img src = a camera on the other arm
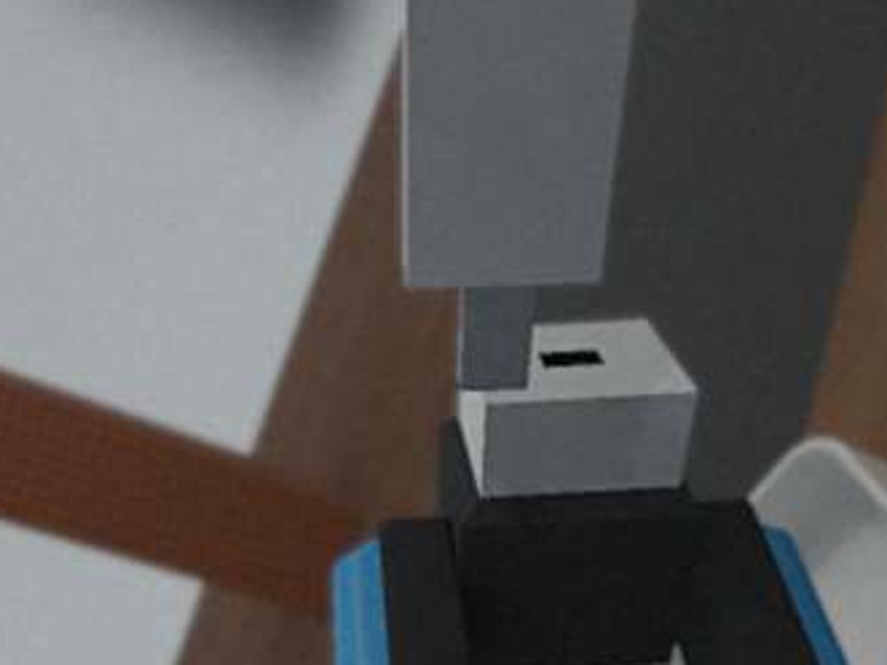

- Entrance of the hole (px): (570, 358)
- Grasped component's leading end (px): (491, 383)
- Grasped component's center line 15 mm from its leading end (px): (510, 80)
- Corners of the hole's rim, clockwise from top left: (537, 352), (596, 349), (605, 364), (544, 368)
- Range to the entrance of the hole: 7.0 cm
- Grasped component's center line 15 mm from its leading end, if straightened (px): (507, 80)
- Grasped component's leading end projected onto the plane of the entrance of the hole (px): (487, 460)
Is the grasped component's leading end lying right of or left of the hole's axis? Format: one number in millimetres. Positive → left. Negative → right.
5
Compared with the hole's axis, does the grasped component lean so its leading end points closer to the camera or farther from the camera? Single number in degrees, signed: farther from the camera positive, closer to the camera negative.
0
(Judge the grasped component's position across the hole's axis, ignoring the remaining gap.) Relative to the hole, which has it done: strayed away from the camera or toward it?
toward
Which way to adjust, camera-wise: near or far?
Far.
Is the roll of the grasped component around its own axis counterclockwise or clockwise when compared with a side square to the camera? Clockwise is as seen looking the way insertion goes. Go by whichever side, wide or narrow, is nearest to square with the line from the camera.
Counterclockwise
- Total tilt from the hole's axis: 0°
